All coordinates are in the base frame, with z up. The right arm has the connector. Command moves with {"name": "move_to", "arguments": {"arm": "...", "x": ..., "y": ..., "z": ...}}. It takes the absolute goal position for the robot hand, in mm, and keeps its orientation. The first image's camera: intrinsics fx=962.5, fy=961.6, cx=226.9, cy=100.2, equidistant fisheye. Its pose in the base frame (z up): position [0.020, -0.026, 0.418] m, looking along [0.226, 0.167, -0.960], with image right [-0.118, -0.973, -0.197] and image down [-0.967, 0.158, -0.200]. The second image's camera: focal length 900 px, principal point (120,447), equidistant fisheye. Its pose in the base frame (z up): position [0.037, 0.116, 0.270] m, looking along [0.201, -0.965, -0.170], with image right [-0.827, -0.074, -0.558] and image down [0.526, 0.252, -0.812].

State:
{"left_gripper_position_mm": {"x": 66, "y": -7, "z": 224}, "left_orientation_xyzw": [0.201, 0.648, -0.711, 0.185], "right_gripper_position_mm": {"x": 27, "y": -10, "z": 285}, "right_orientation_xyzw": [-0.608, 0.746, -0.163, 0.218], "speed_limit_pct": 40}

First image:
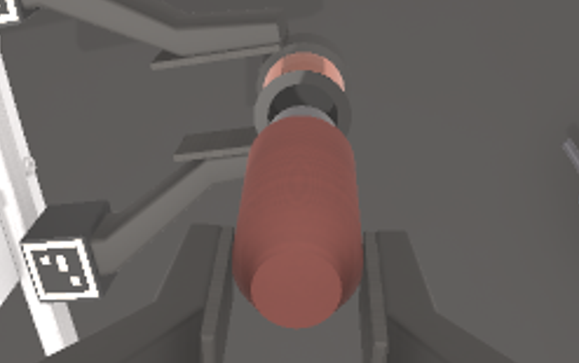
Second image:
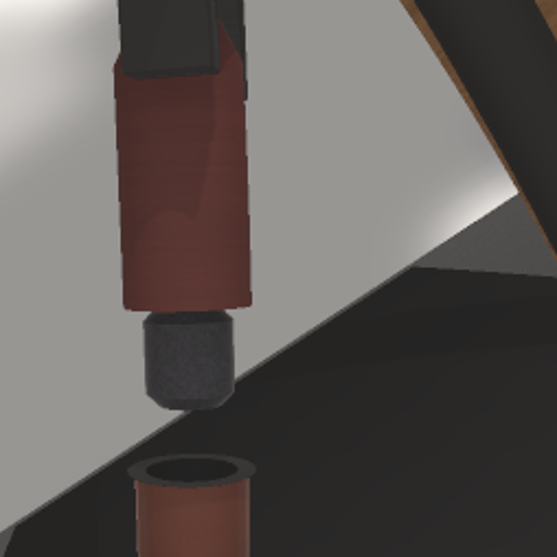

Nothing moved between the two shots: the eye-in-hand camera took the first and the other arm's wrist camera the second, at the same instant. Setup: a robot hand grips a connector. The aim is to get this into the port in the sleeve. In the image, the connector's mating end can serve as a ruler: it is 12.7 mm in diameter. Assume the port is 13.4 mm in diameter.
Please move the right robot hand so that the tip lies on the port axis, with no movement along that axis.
{"name": "move_to", "arguments": {"arm": "right", "x": 27, "y": -10, "z": 285}}
